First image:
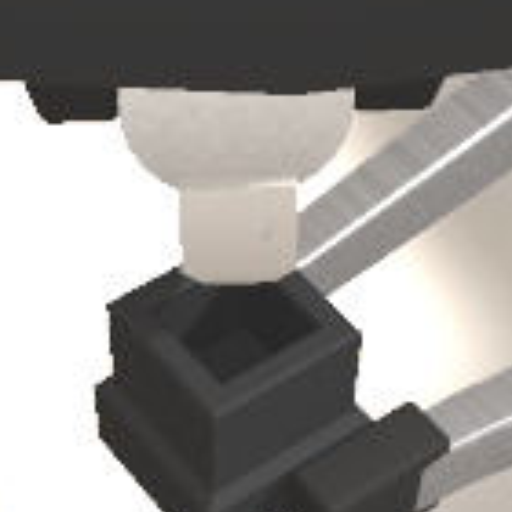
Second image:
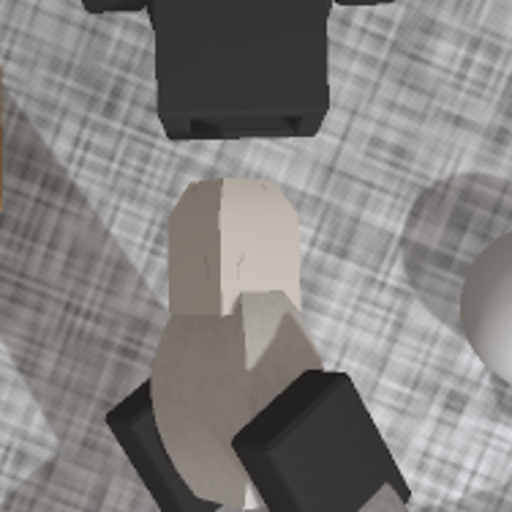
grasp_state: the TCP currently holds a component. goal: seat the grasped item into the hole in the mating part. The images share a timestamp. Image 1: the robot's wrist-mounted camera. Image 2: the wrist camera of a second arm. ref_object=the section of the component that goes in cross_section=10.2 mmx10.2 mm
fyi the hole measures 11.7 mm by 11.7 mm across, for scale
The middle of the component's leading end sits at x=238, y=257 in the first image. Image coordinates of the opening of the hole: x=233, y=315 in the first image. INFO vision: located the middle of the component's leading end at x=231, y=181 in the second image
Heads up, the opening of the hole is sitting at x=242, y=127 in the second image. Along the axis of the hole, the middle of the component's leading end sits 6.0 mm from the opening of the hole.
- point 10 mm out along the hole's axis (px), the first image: x=234, y=242
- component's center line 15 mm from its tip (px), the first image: x=235, y=138
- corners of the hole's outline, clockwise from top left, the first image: x=148, y=305, x=245, y=253, x=319, y=325, x=220, y=382
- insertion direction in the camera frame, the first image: [0.03, 0.58, 0.82]
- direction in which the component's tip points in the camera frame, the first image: [0.05, 0.56, 0.82]
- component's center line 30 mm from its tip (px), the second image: x=237, y=459
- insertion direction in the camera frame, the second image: [-0.03, -1.00, 0.02]
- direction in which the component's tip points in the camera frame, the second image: [-0.02, -1.00, -0.01]
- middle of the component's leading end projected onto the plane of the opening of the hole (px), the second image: x=229, y=125
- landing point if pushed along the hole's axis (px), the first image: x=237, y=299

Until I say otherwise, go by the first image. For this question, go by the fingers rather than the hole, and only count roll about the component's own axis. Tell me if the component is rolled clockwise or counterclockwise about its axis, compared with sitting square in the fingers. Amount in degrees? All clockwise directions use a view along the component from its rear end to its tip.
0.0°

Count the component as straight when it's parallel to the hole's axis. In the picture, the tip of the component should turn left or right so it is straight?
left

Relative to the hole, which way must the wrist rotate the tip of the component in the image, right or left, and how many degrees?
Left, 1.6 degrees

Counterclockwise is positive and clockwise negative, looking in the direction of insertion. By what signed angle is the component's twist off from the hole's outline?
-35.1°

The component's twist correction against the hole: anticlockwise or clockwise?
The twist correction is anticlockwise.

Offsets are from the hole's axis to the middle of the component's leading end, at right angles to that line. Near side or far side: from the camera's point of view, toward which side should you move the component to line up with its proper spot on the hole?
Near side

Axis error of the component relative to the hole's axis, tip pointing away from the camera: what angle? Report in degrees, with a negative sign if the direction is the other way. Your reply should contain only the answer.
0.9

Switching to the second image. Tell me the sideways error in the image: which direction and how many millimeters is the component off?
Left, 1.4 mm

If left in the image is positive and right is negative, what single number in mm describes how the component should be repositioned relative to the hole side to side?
-1.4 mm
